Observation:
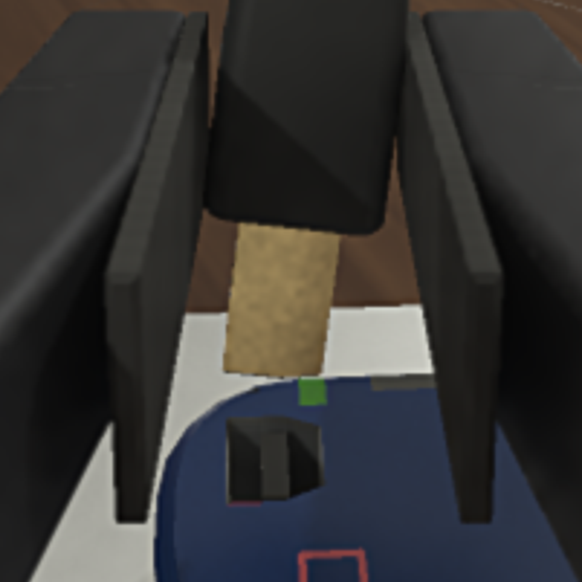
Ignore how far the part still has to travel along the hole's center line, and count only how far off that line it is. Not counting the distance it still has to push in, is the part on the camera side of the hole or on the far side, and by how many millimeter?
On the camera side, 1.6 mm.
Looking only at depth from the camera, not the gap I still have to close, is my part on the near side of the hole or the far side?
It's on the near side.
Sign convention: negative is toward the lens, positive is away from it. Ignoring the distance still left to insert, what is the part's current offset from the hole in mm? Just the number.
-1.6
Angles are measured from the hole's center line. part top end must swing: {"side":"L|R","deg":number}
{"side":"L","deg":8}
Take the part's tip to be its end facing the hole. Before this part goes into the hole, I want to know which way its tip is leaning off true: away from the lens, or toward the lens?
Toward the lens
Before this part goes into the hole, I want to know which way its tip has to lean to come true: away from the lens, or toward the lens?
Away from the lens
